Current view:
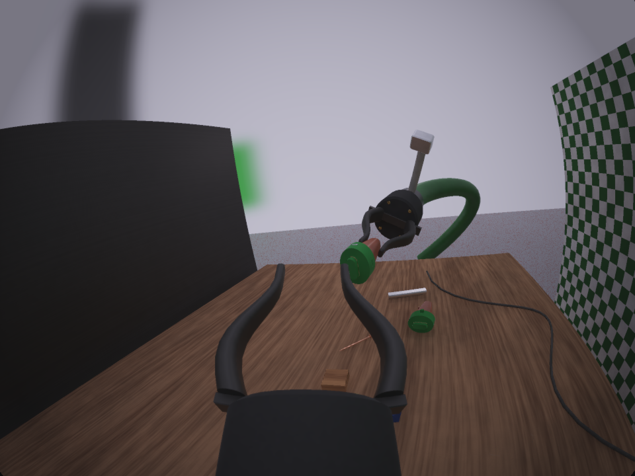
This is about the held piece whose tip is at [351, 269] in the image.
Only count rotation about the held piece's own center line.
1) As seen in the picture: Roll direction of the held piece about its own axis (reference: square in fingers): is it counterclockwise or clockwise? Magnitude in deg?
27 degrees counterclockwise
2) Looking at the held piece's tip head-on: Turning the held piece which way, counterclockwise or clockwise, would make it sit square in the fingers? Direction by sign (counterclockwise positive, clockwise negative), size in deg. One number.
-27
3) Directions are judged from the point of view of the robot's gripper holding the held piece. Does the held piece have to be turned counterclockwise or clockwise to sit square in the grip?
counterclockwise
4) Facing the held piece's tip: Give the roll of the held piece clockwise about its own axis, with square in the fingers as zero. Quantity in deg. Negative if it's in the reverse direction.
-27
